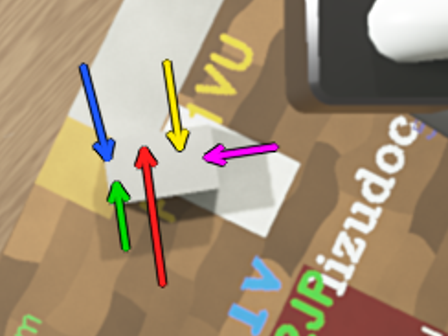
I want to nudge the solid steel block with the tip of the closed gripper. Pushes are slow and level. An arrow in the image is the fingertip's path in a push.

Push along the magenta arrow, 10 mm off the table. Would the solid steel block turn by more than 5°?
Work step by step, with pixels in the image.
The push goes from (274, 146) to (207, 157).
In the image, it goes mostly left.
The center of mass is at (161, 164).
The push's line passes through the center of mass.
Pushing left, through the center of mass, slides it with almost no turn.
Answer: No.
